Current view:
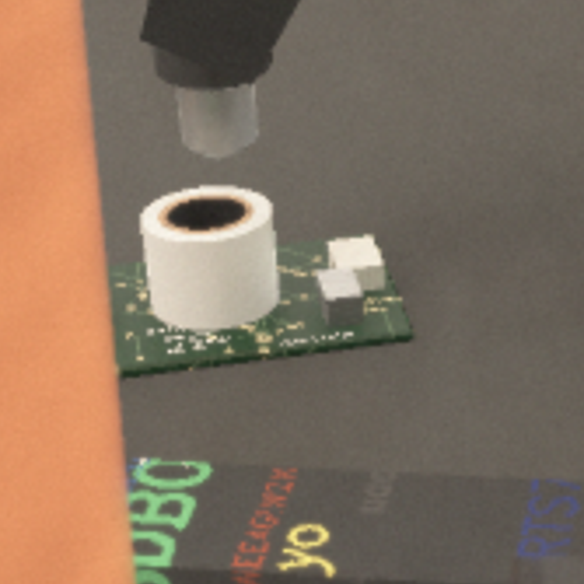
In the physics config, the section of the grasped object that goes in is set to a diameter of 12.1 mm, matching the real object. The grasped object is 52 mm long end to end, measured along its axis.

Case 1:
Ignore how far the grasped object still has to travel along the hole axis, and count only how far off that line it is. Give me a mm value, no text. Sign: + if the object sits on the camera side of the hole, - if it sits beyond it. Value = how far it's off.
-9.7
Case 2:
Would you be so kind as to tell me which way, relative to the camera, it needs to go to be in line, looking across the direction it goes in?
Toward the camera
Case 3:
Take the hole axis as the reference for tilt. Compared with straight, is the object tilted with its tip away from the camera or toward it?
It's tilted with its tip away from the camera.
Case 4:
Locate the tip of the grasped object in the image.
[220, 145]
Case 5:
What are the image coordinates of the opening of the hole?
[206, 213]
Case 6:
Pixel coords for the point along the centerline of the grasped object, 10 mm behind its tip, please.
[215, 87]
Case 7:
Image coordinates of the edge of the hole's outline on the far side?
[204, 197]
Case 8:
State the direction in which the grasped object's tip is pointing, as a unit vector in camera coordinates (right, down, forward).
[0.04, 0.78, 0.63]
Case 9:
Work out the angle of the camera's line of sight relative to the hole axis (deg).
66°
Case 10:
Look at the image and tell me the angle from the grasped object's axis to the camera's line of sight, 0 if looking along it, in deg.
63°
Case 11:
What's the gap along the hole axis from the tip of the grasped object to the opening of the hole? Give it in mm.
7.0 mm
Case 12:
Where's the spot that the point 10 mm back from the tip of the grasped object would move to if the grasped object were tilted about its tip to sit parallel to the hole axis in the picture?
[214, 84]
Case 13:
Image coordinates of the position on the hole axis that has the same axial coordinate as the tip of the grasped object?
[201, 171]
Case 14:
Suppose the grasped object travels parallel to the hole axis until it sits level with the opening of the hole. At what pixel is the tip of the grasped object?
[224, 186]
